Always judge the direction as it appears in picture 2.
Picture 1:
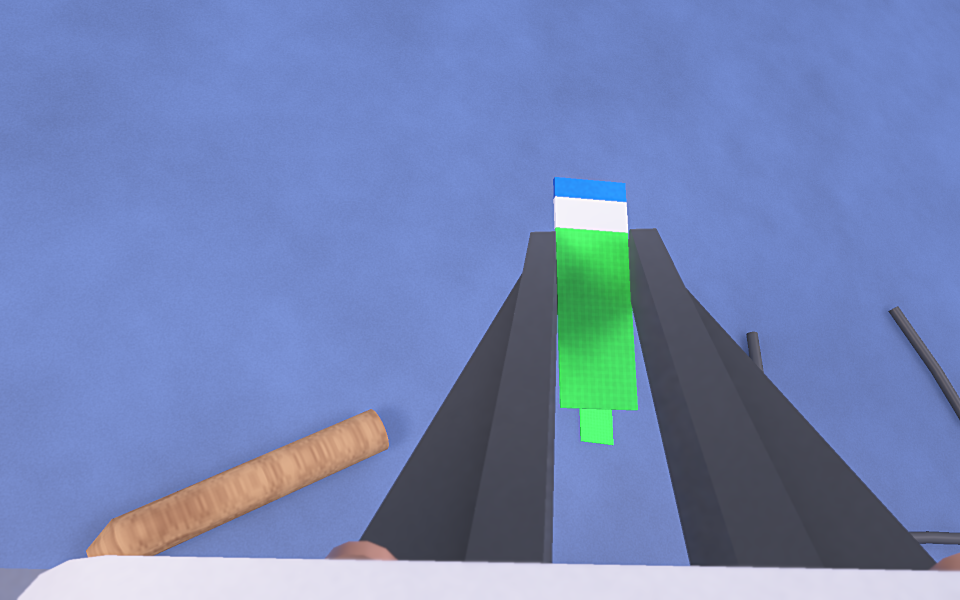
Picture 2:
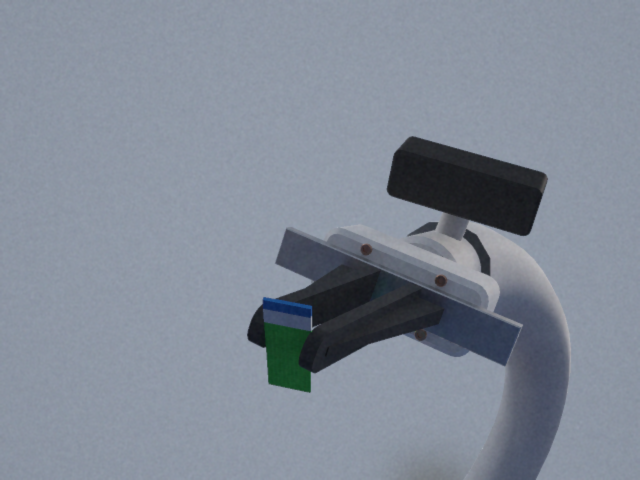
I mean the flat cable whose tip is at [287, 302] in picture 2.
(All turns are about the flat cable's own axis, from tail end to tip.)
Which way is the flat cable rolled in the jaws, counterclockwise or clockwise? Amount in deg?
counterclockwise, 17 deg

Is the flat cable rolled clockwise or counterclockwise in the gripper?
counterclockwise

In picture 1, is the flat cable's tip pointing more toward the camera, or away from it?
away

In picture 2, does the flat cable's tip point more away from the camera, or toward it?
toward
